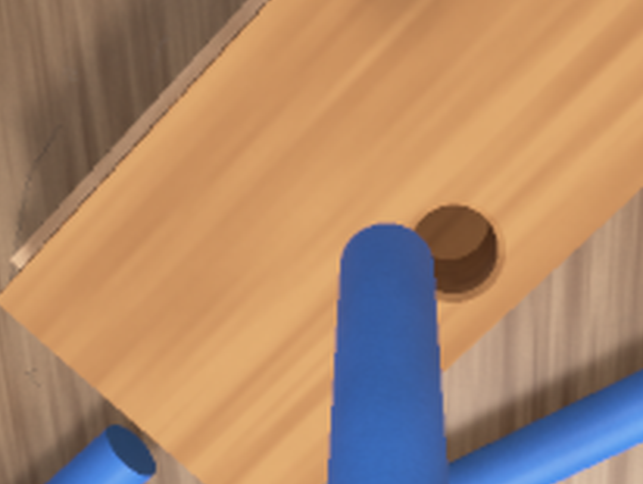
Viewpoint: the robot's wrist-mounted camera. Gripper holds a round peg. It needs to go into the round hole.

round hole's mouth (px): [453, 251]
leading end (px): [386, 267]
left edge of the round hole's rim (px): [409, 252]
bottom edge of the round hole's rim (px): [453, 295]
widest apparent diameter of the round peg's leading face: 94 px
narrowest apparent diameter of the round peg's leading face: 87 px
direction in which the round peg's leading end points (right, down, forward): [-0.03, -0.59, 0.81]
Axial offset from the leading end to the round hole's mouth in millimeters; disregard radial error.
Can't tell exactly when looking along the axis: roughly 34 to 60 mm. A side view would settle it.
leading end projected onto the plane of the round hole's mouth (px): [386, 197]
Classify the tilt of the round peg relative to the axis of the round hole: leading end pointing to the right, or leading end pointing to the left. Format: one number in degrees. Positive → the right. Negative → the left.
0.1
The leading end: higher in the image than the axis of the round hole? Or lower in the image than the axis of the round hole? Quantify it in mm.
higher, 9.2 mm
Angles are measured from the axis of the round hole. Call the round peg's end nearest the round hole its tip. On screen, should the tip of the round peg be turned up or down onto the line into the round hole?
down
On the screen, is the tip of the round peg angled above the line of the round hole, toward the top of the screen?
Yes
